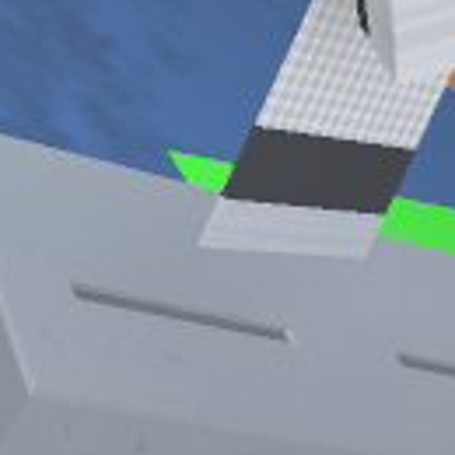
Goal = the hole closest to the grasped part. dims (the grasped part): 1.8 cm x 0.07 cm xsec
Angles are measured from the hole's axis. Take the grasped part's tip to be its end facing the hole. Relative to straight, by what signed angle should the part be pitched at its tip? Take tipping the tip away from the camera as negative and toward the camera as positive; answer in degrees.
-8°
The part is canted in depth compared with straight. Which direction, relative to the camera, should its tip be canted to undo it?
Away from the camera
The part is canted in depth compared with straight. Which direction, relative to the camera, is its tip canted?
Toward the camera
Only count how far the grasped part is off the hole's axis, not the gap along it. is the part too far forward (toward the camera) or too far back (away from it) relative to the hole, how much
too far back, 3 mm
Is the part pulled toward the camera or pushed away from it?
pushed
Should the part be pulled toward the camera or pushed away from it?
pulled
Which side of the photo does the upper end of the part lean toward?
The left.
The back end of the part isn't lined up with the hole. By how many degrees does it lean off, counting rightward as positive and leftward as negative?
-7°
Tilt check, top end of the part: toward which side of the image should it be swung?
Right
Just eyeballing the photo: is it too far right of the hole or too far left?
It's too far right.
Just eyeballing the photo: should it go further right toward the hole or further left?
It should go further left.
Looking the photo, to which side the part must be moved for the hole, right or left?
Left
